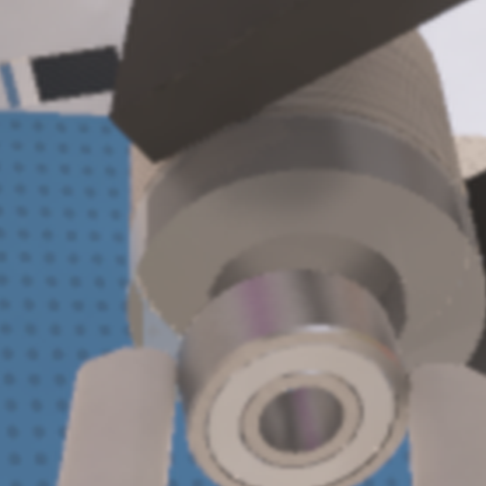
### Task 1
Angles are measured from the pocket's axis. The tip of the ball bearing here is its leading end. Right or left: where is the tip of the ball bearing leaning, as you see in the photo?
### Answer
left
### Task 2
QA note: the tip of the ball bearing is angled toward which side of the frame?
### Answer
Left
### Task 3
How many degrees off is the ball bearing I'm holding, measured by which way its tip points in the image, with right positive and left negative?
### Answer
-8°
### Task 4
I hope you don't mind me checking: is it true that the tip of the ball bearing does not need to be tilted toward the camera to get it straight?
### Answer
No
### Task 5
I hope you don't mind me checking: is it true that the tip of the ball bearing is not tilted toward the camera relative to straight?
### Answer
Yes
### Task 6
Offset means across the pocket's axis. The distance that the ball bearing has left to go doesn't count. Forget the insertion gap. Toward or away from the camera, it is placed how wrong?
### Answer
Too much toward the camera
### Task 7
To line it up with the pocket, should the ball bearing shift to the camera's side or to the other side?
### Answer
the other side
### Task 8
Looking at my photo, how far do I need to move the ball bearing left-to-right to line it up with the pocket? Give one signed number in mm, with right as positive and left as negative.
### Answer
+2 mm
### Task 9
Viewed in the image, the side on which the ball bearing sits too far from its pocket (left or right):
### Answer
Left
